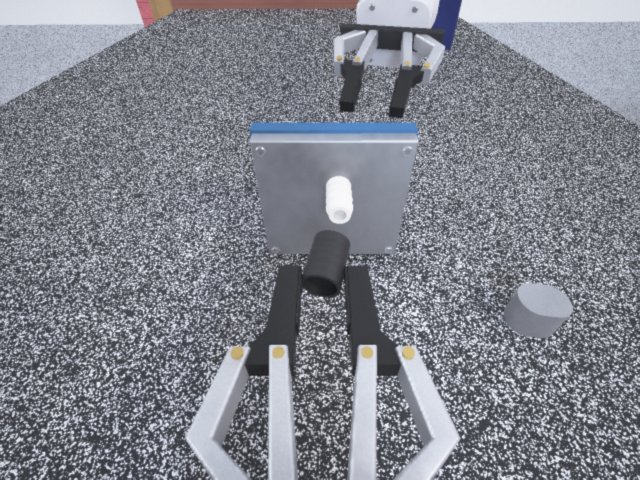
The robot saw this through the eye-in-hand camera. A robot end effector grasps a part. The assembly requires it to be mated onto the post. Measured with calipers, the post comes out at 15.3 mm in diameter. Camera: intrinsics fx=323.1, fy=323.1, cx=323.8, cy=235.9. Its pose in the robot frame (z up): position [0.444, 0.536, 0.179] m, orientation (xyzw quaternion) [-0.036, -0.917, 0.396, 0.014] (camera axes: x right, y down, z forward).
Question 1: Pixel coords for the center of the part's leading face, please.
(332, 242)
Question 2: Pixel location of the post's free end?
(339, 215)
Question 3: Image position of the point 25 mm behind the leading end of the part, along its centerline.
(321, 283)
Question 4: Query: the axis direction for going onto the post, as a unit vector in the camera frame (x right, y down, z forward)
[0.00, -0.69, 0.73]
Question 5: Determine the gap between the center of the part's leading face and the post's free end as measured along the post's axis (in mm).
19 mm
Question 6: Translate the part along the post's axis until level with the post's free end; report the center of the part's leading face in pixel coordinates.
(331, 218)
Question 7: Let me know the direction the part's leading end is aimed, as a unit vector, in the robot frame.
[-0.29, -0.95, 0.12]
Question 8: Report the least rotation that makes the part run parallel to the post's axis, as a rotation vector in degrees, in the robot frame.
[7, -1, 13]
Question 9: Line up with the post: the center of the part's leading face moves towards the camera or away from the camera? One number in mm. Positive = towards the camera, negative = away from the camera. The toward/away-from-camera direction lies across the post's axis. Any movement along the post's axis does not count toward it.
2
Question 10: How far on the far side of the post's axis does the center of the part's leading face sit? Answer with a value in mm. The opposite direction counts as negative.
2
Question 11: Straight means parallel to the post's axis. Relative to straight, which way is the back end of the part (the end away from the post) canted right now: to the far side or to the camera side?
Far side
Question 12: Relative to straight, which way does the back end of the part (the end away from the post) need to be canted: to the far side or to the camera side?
Camera side
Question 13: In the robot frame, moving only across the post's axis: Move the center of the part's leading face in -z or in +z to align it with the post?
+z
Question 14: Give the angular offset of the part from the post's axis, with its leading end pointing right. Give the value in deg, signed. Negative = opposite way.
13
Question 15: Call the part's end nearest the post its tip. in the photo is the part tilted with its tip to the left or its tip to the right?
right
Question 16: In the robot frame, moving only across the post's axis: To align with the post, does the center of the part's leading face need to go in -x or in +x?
-x
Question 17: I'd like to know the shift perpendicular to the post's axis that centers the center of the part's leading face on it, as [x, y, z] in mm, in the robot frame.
[-4.5, 0.3, 2.2]
